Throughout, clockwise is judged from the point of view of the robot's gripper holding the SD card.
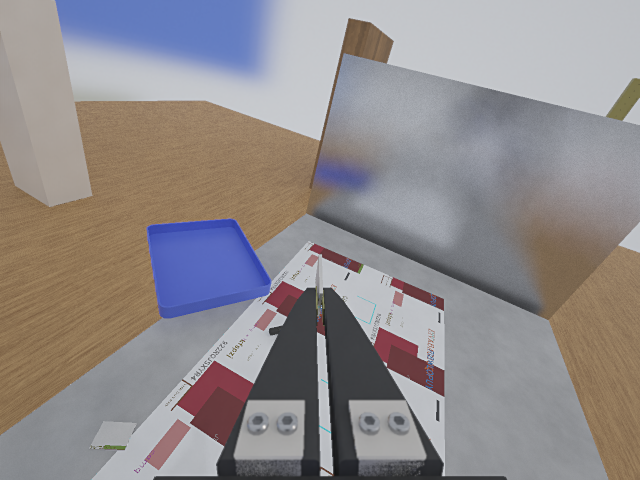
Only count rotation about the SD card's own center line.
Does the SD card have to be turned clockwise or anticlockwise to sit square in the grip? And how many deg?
5 deg anticlockwise
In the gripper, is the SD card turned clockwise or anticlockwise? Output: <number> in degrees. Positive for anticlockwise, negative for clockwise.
-5
